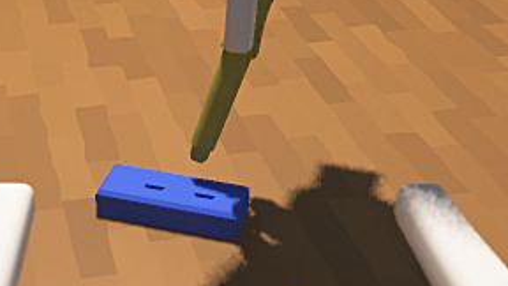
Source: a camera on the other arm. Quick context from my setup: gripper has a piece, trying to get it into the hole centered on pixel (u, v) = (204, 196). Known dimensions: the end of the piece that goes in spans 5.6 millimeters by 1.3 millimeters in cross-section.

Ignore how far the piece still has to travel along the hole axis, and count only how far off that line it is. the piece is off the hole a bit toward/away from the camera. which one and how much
away, 9.2 mm
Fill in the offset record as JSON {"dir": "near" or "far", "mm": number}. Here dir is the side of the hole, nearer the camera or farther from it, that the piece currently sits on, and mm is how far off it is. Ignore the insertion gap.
{"dir": "far", "mm": 9.2}
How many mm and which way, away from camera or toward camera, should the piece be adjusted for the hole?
9.2 mm toward the camera.
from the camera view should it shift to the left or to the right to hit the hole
to the right
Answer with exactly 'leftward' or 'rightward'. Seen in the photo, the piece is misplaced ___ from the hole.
leftward
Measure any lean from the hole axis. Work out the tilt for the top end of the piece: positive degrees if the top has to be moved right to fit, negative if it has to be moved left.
-17°
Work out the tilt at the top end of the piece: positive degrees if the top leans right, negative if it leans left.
+17°
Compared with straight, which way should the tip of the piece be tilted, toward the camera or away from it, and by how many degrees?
Away from the camera, 4°
